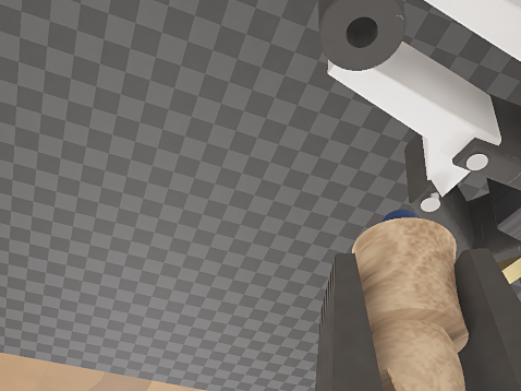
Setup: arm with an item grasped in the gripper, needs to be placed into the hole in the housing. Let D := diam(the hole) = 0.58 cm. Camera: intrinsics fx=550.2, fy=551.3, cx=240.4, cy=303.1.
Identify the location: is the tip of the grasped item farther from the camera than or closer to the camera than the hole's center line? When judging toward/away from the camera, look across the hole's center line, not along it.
Farther
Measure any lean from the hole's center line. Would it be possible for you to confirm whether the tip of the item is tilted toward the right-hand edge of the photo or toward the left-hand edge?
It is tilted toward the right-hand edge.
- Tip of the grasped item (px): (400, 221)
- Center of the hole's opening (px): (361, 32)
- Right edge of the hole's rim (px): (378, 28)
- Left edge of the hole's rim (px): (346, 36)
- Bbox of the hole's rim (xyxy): [345, 17, 378, 47]
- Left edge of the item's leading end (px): (381, 224)
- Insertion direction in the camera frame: [0.07, -0.82, 0.58]
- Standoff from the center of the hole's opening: 44.7 mm
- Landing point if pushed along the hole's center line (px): (376, 45)
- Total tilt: 3 degrees
